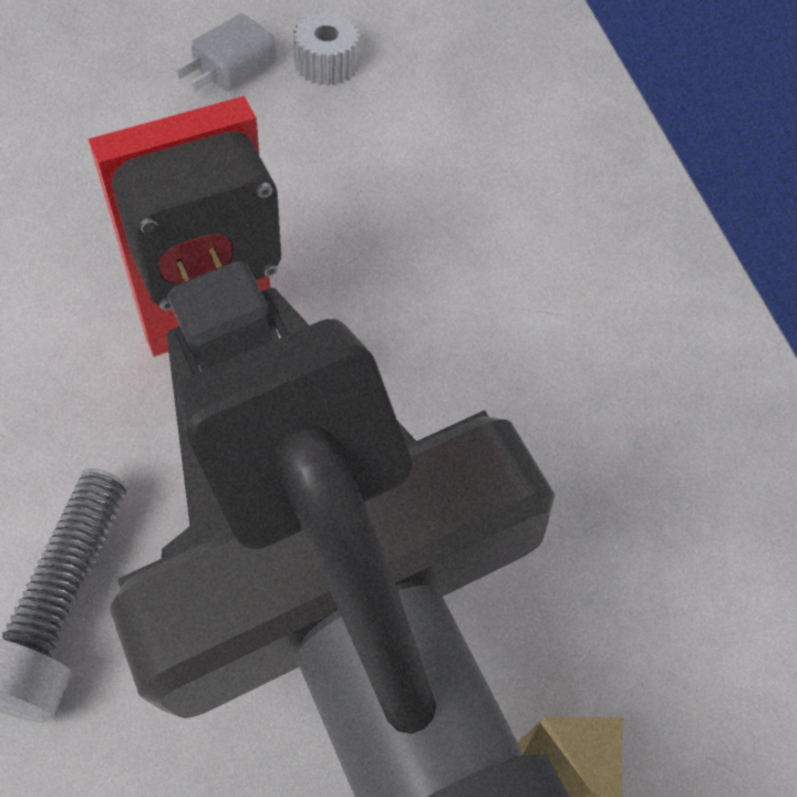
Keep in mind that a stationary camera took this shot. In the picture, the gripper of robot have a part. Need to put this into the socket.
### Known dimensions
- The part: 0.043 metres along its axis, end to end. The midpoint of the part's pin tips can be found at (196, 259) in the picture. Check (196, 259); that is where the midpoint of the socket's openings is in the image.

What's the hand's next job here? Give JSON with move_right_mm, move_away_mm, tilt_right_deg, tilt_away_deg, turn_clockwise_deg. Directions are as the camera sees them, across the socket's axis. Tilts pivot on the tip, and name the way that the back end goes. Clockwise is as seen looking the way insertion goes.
{"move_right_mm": 0.1, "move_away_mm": 0.0, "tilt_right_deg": 0, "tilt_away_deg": 0, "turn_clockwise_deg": 7}

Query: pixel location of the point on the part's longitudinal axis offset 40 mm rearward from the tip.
(235, 342)

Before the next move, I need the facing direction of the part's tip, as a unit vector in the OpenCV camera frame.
[-0.43, -0.79, 0.43]

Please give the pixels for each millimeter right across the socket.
2.7

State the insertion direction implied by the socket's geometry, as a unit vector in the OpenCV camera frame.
[-0.43, -0.79, 0.43]

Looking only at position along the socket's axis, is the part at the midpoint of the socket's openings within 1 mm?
yes

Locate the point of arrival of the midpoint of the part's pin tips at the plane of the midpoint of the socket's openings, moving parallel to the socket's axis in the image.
(196, 259)

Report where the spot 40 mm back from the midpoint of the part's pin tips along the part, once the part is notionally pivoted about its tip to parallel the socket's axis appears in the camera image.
(235, 342)

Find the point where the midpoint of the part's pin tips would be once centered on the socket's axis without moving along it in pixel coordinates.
(196, 259)

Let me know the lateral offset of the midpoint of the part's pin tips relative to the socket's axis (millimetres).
0.1 mm

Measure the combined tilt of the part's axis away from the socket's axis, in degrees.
0 degrees
